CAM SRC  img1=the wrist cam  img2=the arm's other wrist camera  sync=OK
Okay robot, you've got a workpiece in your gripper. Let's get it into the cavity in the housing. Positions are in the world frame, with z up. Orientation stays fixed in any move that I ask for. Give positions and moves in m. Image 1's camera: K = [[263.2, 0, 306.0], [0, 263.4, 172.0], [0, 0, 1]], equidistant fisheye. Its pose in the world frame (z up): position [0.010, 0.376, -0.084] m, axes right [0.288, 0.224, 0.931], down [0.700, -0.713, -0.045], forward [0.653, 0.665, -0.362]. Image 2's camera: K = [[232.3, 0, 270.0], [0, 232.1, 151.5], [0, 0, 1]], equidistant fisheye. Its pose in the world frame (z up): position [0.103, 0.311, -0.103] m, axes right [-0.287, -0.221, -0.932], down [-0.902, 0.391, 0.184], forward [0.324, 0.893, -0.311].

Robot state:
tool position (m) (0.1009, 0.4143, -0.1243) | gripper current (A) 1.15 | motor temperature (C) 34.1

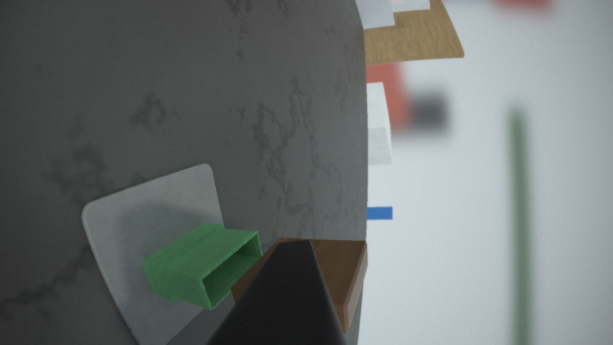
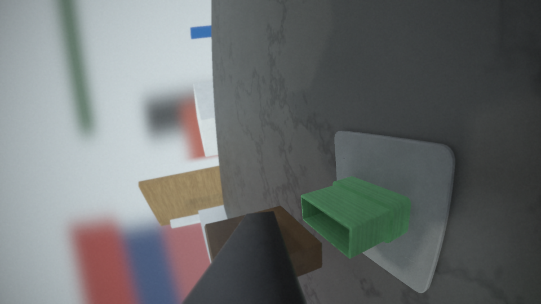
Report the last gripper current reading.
1.15 A
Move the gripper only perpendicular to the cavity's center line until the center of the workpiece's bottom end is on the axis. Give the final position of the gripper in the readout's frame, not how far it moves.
(0.1014, 0.4147, -0.1243)
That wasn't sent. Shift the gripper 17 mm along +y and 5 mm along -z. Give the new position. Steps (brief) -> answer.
Now at (0.1009, 0.4143, -0.1243)
Move by (0.0000, 0.0170, -0.0050)
x: 0.1009 + 0.0000 = 0.1009
y: 0.4143 + 0.0170 = 0.4313
z: -0.1243 - 0.0050 = -0.1293
=> (0.1009, 0.4313, -0.1293)
